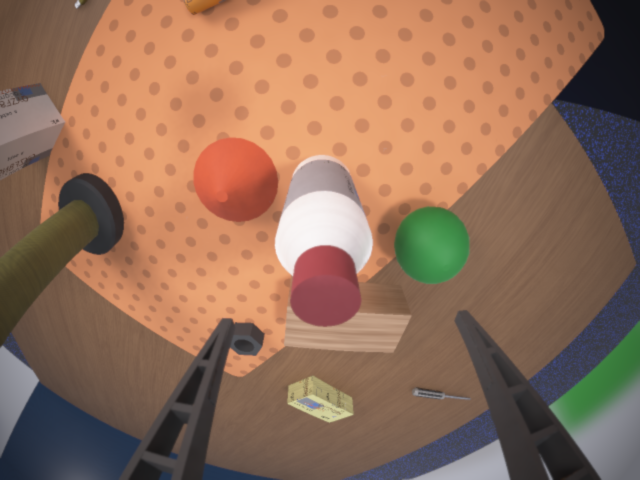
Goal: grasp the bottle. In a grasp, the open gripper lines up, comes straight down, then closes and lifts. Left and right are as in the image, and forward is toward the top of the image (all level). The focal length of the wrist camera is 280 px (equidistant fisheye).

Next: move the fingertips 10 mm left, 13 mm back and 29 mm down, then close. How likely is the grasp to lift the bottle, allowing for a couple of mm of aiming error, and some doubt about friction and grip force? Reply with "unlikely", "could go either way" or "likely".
unlikely

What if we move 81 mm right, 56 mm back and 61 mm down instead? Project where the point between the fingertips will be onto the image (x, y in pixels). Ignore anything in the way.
(447, 307)

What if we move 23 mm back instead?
(345, 358)

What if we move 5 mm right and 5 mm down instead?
(361, 314)

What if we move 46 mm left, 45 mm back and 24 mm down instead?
(256, 345)
